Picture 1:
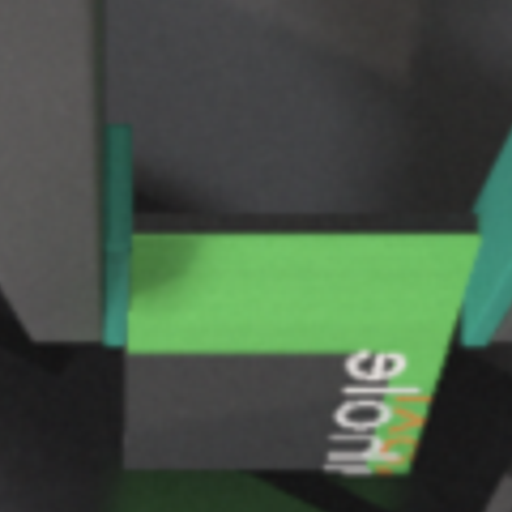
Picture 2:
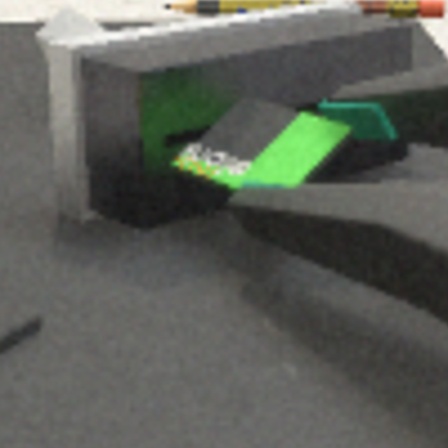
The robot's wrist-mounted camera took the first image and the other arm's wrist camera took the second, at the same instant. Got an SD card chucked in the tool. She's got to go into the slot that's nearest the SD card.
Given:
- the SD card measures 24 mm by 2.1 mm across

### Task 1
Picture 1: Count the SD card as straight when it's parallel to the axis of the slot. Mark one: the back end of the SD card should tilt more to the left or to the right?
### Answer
right
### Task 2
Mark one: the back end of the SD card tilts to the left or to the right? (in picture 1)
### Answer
left
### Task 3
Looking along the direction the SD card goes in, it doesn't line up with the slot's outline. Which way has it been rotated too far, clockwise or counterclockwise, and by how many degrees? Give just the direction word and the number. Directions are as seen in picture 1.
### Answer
counterclockwise 28.9
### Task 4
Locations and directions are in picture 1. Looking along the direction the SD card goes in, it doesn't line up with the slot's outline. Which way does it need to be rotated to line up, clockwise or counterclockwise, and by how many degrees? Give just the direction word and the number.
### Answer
clockwise 28.9
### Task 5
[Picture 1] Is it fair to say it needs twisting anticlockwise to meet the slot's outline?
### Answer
No
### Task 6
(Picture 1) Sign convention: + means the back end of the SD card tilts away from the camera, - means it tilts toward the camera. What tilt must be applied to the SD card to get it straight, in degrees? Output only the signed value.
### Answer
-3.6
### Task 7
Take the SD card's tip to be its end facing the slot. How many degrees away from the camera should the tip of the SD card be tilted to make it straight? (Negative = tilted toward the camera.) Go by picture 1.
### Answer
3.6°
